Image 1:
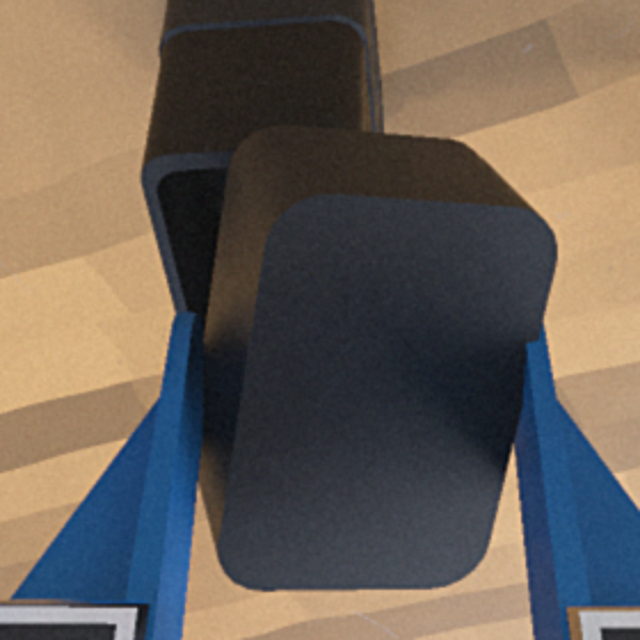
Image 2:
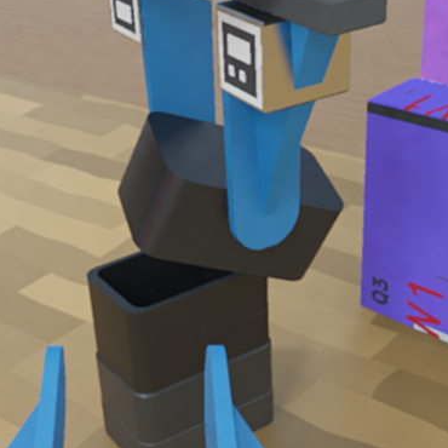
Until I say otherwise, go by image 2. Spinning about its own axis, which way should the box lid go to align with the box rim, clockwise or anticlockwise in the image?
It should go anticlockwise.

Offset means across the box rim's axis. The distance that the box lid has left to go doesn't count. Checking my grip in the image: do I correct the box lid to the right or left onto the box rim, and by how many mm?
Left, 8.7 mm

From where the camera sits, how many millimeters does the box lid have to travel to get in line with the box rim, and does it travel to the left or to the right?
8.7 mm, to the left

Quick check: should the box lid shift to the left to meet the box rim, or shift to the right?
It should shift to the left.

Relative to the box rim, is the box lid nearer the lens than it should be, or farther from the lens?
Nearer

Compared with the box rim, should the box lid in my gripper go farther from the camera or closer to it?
It should go farther from the camera.

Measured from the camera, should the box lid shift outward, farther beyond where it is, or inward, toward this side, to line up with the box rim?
Outward

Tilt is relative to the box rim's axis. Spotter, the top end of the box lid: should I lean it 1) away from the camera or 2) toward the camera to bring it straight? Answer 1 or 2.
1

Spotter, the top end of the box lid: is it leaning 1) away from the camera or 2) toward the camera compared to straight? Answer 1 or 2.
2

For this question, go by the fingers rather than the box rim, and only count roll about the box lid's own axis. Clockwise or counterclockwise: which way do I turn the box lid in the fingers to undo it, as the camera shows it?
counterclockwise

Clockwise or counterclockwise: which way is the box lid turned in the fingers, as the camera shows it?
clockwise

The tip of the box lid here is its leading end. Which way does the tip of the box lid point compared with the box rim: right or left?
Left

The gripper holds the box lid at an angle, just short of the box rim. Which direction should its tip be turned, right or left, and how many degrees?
Right, 25 degrees
